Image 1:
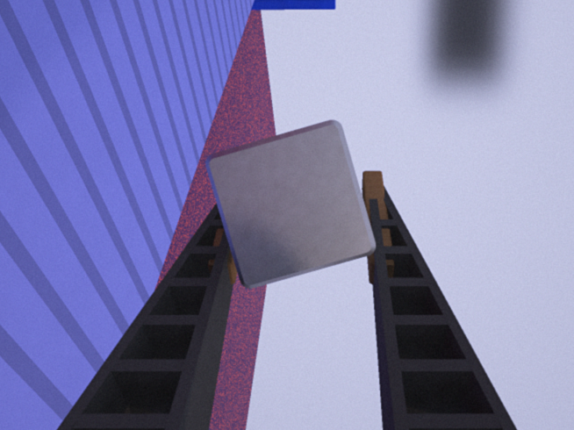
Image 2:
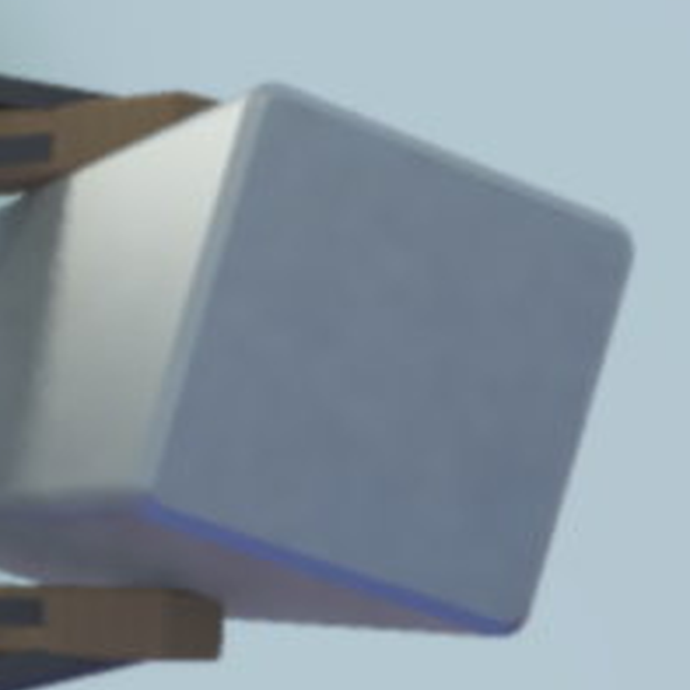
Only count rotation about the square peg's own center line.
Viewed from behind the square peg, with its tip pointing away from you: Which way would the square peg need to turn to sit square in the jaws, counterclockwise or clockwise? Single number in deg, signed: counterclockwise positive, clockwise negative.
-16
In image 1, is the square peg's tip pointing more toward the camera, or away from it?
Away
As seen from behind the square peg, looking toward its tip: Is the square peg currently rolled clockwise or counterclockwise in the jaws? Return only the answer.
Counterclockwise
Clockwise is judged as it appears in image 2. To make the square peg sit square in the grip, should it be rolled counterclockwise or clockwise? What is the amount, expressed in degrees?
Counterclockwise, 16°
